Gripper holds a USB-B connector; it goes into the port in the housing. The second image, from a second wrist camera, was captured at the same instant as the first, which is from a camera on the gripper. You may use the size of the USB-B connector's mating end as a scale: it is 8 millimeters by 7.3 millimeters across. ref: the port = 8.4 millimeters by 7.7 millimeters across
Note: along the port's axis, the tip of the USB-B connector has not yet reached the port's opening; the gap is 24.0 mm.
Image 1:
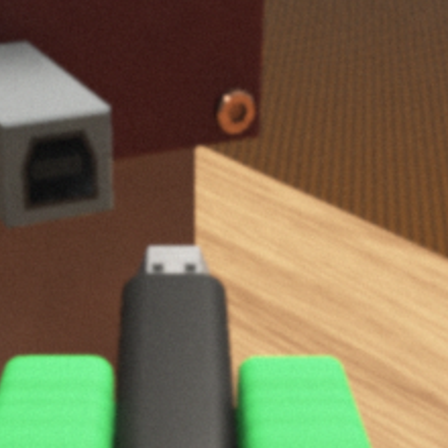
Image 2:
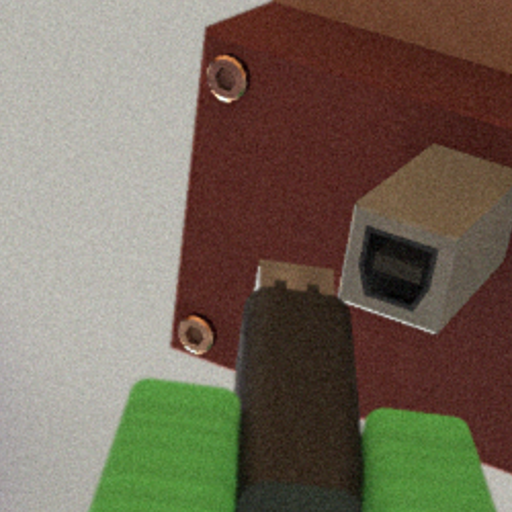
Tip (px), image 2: (291, 294)
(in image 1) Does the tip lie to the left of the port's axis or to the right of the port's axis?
Right
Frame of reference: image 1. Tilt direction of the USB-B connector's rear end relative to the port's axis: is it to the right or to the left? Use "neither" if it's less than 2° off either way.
Left
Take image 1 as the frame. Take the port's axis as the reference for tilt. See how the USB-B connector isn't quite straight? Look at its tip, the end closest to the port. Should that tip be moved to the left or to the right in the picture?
Left
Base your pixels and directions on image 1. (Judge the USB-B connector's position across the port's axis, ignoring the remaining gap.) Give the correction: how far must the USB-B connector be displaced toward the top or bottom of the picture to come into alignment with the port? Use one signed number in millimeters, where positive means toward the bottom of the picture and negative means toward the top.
-5 mm
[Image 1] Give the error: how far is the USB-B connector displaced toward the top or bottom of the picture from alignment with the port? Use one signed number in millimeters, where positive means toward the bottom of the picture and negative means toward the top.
+5 mm
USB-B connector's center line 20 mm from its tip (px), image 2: (292, 383)
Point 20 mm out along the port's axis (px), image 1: (125, 231)
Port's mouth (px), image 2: (395, 270)
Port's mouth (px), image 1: (59, 169)
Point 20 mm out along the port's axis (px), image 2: (332, 328)
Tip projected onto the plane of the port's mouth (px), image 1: (91, 198)
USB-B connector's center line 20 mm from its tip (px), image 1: (174, 365)
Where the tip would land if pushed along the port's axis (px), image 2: (372, 228)
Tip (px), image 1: (174, 275)
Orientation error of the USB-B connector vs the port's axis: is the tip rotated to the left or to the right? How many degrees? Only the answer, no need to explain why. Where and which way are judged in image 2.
Left, 25°
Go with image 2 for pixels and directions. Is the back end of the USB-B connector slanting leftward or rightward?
It slants rightward.
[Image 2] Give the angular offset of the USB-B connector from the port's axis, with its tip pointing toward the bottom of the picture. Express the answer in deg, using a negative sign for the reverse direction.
-4
